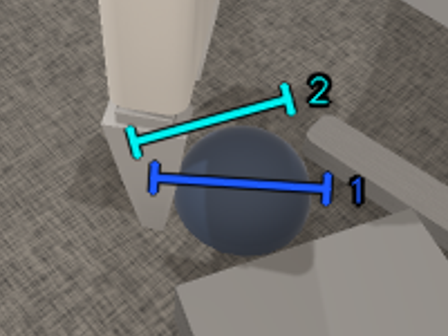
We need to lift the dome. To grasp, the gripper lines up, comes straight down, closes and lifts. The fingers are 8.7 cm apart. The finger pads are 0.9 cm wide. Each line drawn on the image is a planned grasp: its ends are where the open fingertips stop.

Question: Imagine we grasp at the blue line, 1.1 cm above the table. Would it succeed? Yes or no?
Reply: Yes
